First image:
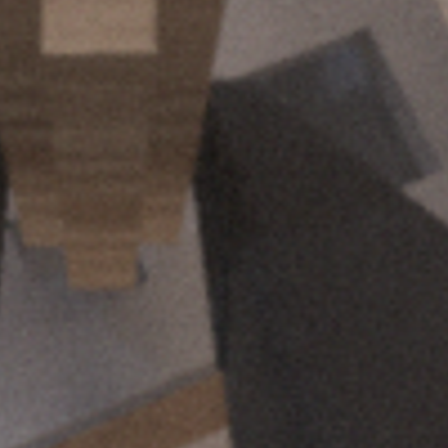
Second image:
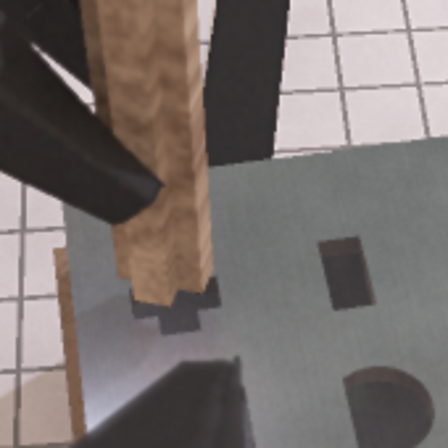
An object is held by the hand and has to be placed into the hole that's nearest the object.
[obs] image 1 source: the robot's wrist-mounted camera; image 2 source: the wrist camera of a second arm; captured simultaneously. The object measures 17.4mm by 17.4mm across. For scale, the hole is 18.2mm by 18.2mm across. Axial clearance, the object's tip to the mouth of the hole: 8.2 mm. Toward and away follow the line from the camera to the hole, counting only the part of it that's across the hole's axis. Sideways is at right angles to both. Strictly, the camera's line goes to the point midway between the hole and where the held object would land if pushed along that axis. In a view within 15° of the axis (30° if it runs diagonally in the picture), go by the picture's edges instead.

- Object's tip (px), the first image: [101, 214]
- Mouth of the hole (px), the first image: [87, 224]
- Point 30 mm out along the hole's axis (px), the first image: [128, 142]
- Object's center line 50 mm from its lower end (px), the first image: [98, 46]
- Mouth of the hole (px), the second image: [175, 297]
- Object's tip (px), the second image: [165, 273]
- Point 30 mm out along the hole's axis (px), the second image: [159, 198]
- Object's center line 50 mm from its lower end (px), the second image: [144, 56]
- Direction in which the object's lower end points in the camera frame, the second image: [-0.04, 0.63, 0.78]
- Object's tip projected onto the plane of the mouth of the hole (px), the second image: [169, 298]
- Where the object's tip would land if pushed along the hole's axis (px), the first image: [91, 233]
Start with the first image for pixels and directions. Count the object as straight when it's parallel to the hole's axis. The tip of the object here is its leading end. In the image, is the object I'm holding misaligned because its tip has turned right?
Yes
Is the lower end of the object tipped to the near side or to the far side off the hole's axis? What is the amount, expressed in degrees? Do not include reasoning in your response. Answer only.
Far side, 4 deg
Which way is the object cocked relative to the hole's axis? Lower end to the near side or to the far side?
Far side
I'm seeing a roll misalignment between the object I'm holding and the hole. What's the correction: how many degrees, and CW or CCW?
24° CCW
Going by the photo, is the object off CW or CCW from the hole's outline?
It's off 24° CW.
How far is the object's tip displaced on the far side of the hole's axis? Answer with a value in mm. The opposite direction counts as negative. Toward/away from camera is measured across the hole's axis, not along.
-0.8
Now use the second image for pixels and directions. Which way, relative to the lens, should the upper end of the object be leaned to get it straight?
Toward the lens
